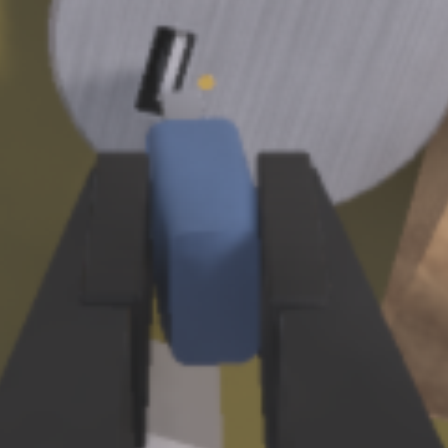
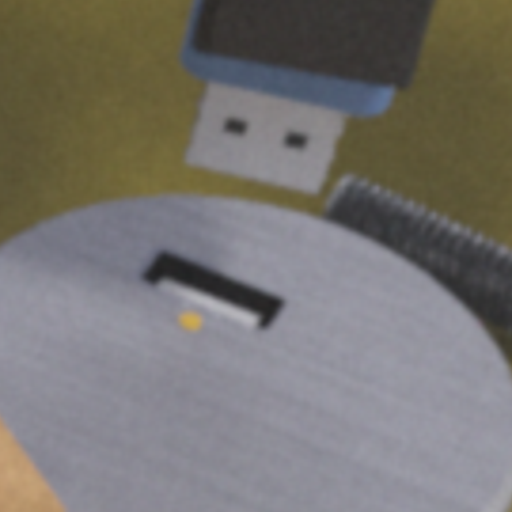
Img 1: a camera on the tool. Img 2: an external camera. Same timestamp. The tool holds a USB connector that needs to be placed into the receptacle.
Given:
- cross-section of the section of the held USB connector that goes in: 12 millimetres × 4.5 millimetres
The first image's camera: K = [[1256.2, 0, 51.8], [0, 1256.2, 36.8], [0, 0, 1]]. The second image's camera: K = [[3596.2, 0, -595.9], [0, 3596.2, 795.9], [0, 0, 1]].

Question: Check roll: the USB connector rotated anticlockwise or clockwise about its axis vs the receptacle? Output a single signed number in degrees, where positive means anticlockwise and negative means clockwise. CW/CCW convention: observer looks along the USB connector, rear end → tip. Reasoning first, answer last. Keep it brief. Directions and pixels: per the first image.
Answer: Across its tip, its midline runs from (162, 137) to (200, 134)
Matched to the receptacle, that would run from (162, 132) to (200, 139)
So it's rolled about 15° anticlockwise
=> 15
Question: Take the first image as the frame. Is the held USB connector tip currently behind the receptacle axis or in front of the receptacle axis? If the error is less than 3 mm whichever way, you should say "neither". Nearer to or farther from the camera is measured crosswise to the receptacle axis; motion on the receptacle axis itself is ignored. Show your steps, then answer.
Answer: The first image: tip at (181, 135), receptacle at (164, 72)
The second image: tip at (254, 162), receptacle at (213, 290)
Let g be the gap along the axis, d the offset away from the first image's camera, and s the offset to the right in the first image
s ≈ 2.2 mm
In the first image it looks 7.3 mm out along the axis: 0.47 g + 0.88 d - 0.01 s = 7.3
In the second image it looks 11.5 mm out along the axis: 0.77 g - 0.63 s = 11.5
Solving: g = 16.7 mm, d = -0.6 mm
=> neither
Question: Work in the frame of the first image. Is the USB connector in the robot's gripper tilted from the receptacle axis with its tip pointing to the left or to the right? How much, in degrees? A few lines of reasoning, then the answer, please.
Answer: Tip at (181, 135)
30 mm back along its center line: (212, 289)
If it were straight, that would be at (180, 297)
The difference has a component of 32.2 px to the right
At about 10.65 px/mm, that's 32.2 / 10.65 = 3.0 mm
Its rear end leans asin(3.0 / 30) = 6° that way, so its tip points to the left
=> Left, 6°
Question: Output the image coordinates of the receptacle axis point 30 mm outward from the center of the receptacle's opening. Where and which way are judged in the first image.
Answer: (160, 203)
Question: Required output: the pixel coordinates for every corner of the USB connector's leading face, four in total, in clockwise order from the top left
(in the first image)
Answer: (160, 90), (200, 88), (201, 179), (163, 181)
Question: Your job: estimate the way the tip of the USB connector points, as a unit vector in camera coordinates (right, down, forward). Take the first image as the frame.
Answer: [0.00, -0.41, 0.91]
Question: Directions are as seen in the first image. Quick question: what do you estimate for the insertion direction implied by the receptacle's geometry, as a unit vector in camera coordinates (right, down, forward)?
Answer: [0.10, -0.44, 0.89]
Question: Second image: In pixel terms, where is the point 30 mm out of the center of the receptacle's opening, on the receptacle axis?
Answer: (286, 23)
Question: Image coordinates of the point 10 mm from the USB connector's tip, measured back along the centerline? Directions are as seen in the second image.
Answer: (281, 79)
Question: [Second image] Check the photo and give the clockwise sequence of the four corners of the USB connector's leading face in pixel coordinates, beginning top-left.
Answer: (191, 129), (325, 161), (318, 196), (182, 164)
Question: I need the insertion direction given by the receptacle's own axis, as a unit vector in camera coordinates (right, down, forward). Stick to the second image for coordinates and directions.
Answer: [-0.04, 0.65, 0.76]
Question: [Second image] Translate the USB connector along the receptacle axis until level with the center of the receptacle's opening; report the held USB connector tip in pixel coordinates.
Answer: (214, 306)
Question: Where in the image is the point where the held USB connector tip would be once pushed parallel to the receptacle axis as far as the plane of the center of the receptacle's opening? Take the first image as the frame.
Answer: (181, 69)
